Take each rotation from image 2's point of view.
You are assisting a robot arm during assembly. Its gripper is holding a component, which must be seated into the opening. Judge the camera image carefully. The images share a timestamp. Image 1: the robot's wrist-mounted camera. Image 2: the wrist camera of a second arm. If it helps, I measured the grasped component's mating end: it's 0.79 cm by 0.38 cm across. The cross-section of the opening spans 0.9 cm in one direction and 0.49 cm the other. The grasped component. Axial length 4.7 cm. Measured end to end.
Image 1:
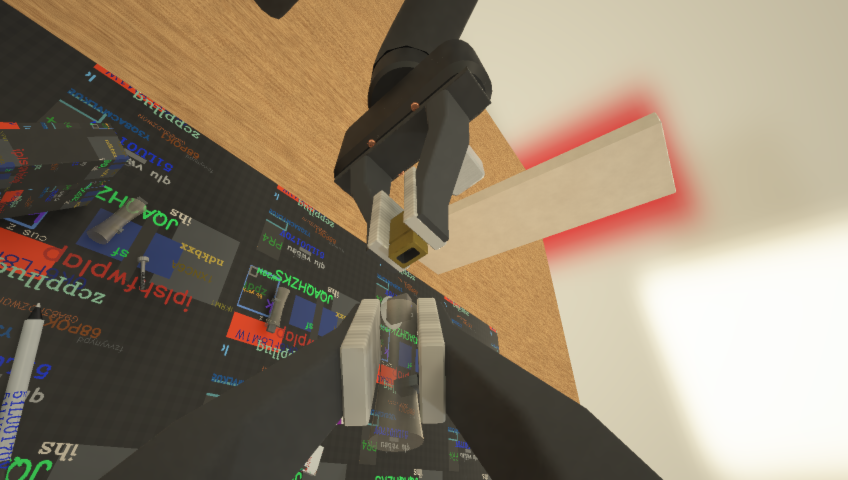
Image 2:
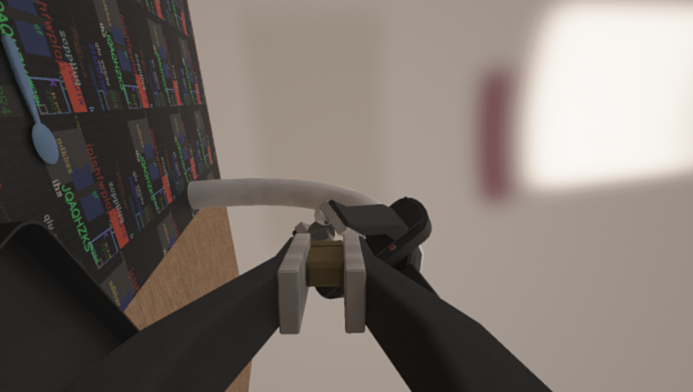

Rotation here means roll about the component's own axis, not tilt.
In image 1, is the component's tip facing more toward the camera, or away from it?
Away
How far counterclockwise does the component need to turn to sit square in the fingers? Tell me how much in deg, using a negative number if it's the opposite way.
23
